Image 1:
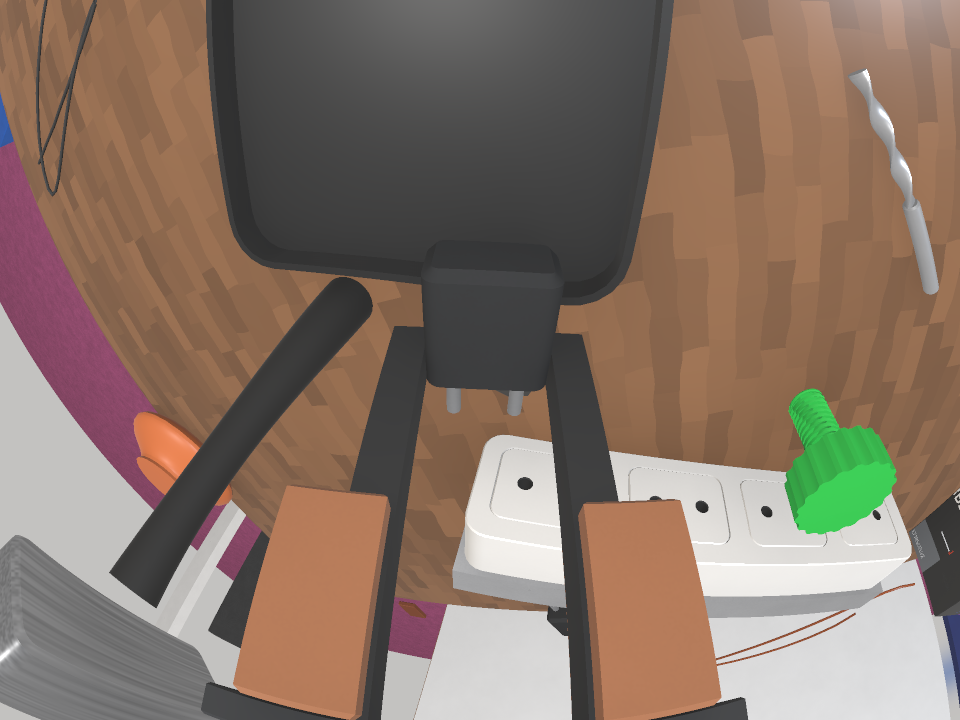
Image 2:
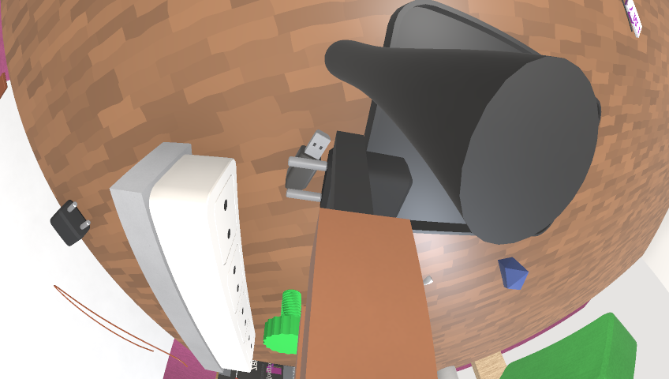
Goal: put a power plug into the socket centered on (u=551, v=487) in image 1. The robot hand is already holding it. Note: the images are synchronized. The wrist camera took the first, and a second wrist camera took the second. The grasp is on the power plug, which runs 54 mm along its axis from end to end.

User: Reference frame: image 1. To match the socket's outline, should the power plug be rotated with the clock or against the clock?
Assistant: with
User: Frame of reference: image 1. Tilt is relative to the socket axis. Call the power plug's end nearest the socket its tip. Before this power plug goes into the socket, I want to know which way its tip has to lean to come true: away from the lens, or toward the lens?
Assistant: Toward the lens
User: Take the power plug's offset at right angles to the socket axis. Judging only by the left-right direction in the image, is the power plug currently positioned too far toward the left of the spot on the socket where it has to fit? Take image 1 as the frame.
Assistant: Yes
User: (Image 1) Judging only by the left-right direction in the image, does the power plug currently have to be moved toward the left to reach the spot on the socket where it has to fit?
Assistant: No
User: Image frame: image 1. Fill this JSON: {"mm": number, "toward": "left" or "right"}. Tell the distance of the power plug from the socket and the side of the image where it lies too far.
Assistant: {"mm": 26.4, "toward": "left"}
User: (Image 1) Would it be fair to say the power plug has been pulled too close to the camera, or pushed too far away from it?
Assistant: pushed
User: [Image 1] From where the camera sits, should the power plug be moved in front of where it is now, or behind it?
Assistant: in front
